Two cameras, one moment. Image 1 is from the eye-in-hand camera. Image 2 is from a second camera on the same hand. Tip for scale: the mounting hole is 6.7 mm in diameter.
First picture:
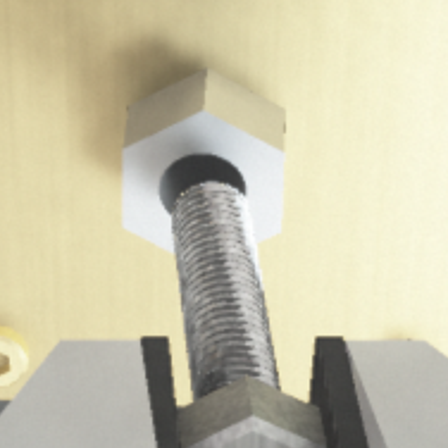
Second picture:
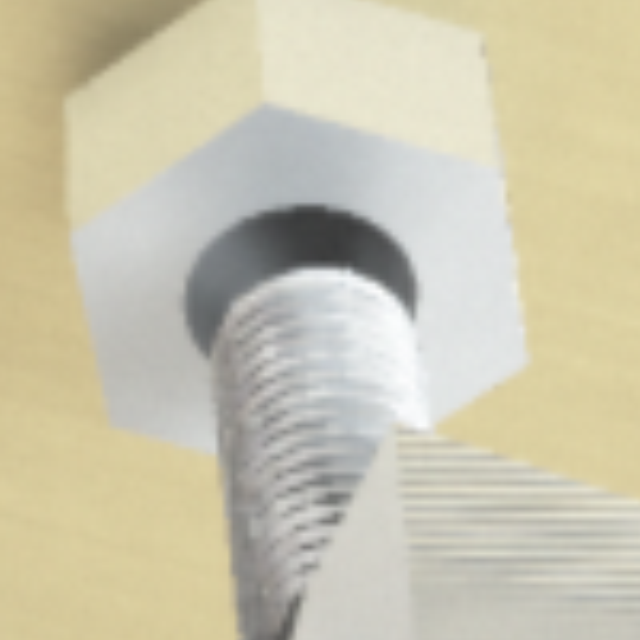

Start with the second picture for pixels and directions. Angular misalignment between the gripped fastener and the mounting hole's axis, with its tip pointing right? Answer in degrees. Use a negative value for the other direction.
-2
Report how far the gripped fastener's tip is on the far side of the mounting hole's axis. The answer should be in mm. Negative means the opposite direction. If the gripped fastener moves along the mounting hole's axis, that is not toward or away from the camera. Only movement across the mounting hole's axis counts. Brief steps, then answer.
The second picture: tip at (313, 355), mounting hole at (300, 300)
The first picture: tip at (209, 214), mounting hole at (202, 191)
Let g be the gap along the axis, d the offset away from the second picture's camera, and s the offset to the right in the second picture
s ≈ 0.2 mm
In the second picture it looks 1.6 mm out along the axis: 0.61 g + 0.79 d = 1.6
In the first picture it looks 0.7 mm across the axis (right is positive): -0.88 d + 0.48 s = 0.7
Solving: g = 3.5 mm, d = -0.7 mm
Answer: -0.7
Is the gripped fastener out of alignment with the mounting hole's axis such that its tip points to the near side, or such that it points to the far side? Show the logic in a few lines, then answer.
If it were straight, the gripped fastener would be seen about 38° from end-on
It's seen about 31° from end-on
Its tail end leans 38 - 31 = 7° to the near side, so its tip points to the far side
Answer: far side
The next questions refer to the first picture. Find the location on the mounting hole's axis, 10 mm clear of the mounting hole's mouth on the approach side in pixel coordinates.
(196, 263)
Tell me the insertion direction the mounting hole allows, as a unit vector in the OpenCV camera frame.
[0.12, -0.61, 0.79]
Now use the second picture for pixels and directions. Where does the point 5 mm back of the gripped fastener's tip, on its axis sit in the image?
(326, 450)
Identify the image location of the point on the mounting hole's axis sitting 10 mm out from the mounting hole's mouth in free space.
(318, 523)
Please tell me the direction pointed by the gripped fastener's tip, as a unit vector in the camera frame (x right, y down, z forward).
[0.00, -0.59, 0.81]
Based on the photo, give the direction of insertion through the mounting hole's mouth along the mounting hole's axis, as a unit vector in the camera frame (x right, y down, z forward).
[0.01, -0.68, 0.73]
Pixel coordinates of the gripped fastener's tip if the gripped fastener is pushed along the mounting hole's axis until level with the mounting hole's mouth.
(307, 281)
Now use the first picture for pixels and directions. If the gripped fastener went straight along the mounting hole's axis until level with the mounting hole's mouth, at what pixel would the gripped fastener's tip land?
(211, 190)
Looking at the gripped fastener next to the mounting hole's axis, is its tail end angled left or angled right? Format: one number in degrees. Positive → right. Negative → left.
+7
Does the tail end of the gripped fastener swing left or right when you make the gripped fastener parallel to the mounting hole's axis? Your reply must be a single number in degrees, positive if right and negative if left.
-7
